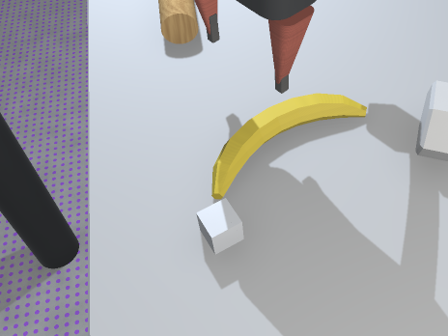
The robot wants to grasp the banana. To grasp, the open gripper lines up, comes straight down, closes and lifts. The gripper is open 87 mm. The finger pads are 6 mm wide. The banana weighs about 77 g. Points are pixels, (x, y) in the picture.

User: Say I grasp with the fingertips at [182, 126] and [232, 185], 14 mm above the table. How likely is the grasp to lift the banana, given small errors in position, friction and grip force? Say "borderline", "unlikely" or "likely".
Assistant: unlikely
